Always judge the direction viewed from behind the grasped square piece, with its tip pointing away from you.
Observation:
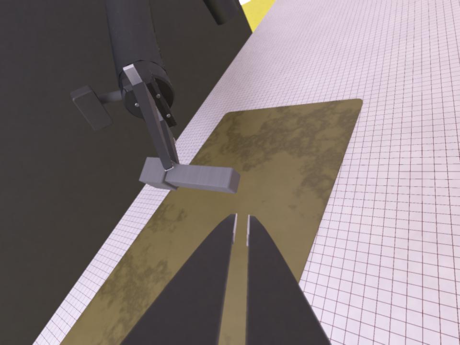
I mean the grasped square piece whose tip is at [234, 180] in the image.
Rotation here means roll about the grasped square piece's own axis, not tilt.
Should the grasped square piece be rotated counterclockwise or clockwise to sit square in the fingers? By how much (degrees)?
Counterclockwise, 14.8 degrees
